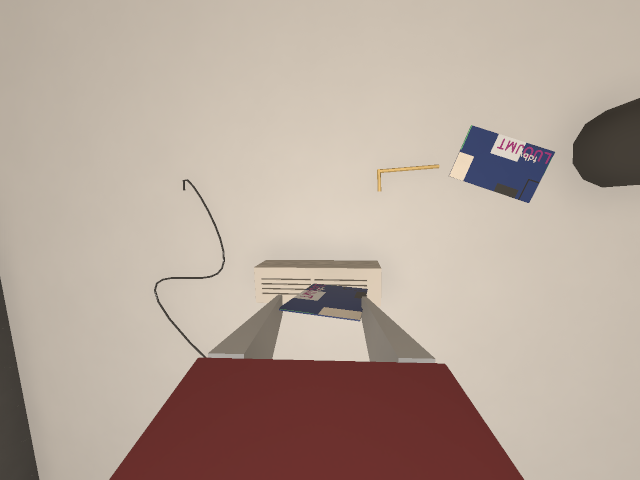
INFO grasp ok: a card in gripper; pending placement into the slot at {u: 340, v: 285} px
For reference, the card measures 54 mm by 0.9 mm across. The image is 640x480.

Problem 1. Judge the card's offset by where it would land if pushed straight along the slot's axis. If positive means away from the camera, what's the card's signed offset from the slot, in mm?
-2.9 mm
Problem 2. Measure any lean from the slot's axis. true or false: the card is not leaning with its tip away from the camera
false
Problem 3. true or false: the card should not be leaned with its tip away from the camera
true
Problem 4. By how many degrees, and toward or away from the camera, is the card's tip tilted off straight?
5.9 degrees, away from the camera.
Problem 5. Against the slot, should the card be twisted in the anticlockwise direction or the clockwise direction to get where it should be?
anticlockwise
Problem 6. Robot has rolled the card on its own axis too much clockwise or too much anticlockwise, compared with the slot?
clockwise
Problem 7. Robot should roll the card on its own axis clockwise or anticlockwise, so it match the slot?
anticlockwise
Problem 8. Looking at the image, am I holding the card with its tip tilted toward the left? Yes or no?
No
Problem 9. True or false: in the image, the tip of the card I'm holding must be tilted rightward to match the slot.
False
